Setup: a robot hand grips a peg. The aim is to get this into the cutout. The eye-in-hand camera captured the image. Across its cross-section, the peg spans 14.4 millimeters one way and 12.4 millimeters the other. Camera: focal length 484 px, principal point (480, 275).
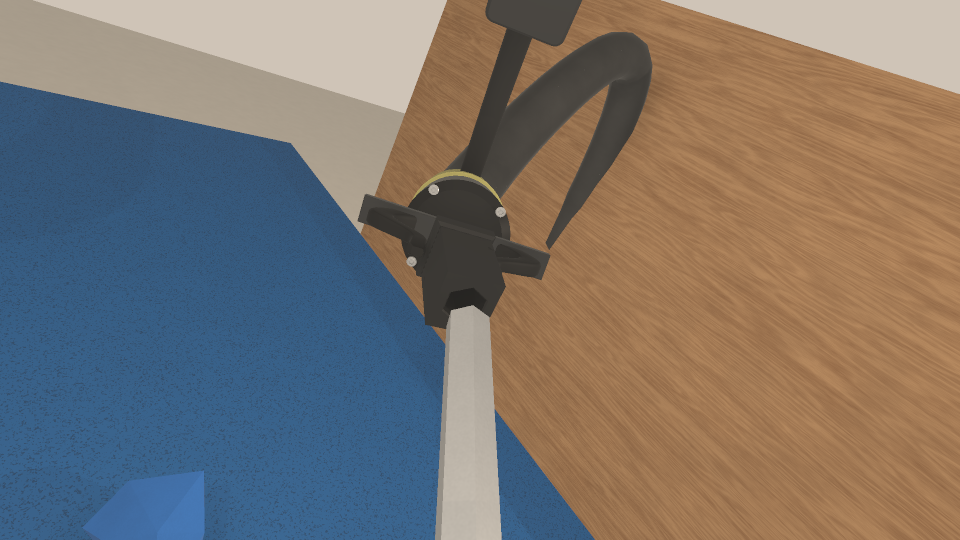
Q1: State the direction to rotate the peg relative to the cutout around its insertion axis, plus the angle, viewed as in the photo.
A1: clockwise, 8°
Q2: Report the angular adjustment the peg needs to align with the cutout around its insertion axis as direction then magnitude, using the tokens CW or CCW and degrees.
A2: CW 8
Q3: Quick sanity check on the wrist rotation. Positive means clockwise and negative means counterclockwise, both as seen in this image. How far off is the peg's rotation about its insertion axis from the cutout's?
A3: -8°
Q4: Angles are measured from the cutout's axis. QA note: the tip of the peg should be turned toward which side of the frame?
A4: Left
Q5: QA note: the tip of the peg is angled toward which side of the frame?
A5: Right
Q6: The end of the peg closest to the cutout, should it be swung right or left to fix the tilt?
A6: It should be swung left.
